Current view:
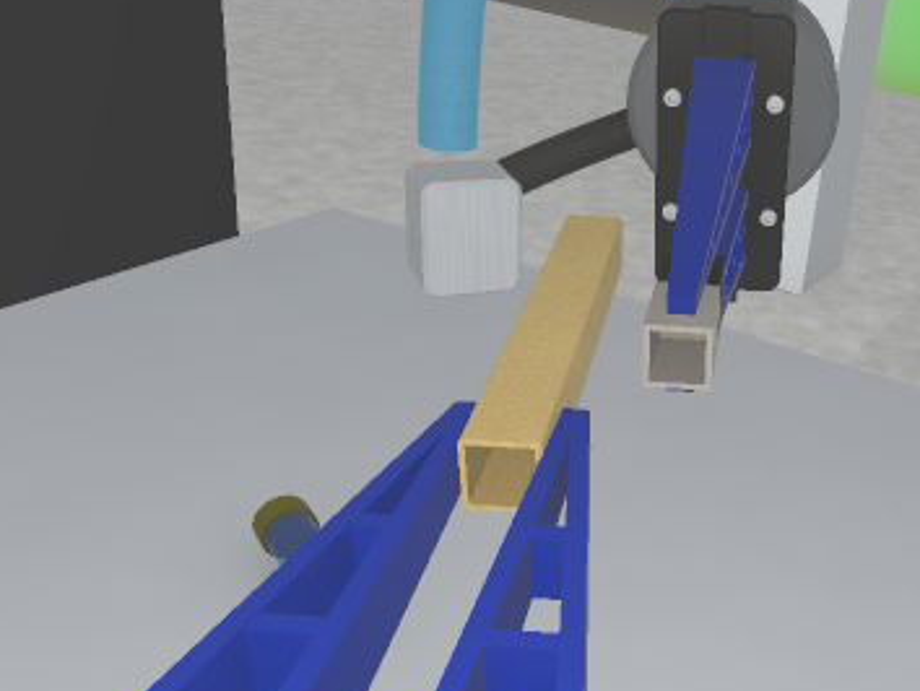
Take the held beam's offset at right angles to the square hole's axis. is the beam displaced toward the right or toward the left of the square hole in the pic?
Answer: toward the left
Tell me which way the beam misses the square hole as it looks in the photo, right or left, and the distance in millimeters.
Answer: Left, 21.0 millimeters
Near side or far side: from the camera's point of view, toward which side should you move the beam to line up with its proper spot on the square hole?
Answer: Far side
